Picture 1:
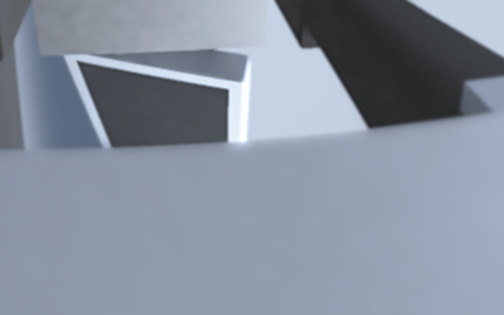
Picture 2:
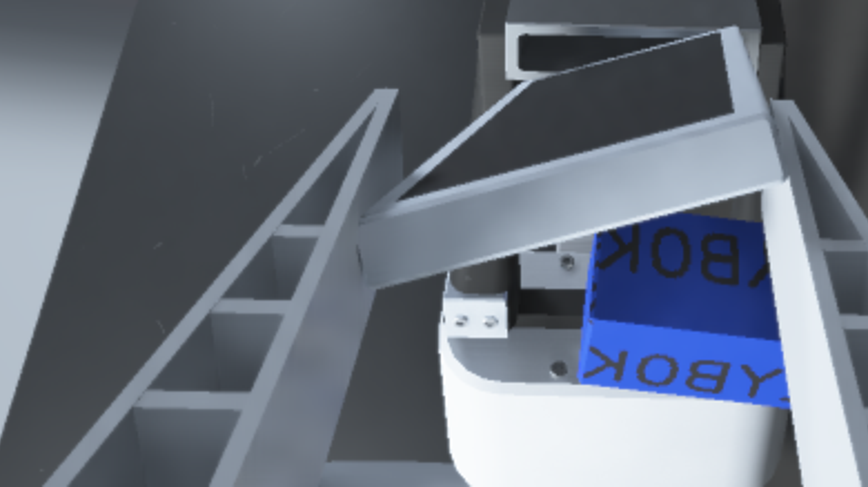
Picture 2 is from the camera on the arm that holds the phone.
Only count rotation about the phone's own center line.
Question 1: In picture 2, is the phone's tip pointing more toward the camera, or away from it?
Away
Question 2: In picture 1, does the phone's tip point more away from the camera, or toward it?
Toward
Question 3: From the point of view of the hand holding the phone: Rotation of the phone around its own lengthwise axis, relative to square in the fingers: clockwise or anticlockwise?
Anticlockwise
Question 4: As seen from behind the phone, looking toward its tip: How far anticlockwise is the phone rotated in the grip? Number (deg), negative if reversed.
17
